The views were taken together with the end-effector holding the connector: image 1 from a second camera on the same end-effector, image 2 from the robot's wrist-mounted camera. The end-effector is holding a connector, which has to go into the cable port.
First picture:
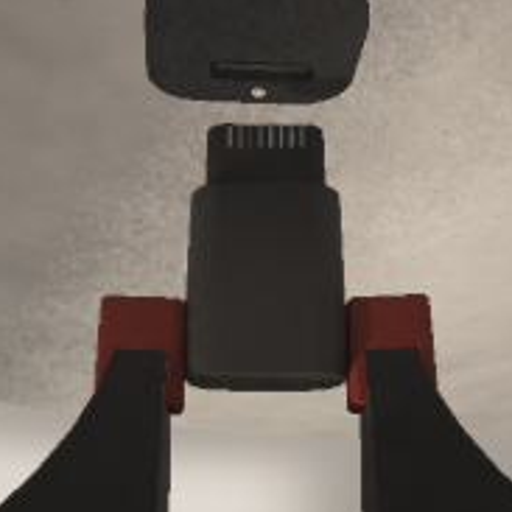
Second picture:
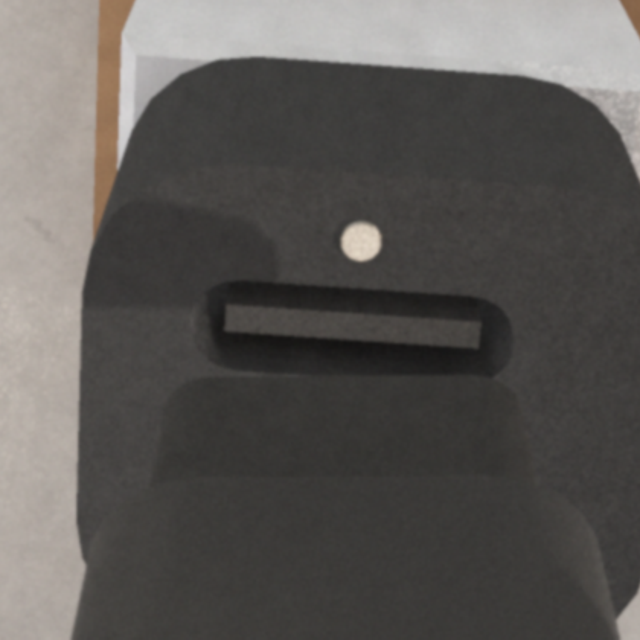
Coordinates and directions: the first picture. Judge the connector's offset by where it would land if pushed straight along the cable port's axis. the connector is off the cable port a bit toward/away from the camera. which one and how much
away, 0.9 mm

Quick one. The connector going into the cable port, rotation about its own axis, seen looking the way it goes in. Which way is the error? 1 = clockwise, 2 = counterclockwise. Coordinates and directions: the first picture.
2

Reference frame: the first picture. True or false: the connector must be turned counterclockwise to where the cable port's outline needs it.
False

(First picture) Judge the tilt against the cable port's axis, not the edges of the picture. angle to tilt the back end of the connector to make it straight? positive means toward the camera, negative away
-2°

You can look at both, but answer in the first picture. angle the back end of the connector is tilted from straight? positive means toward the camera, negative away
+2°

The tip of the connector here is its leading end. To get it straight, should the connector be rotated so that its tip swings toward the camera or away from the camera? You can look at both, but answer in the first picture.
Toward the camera
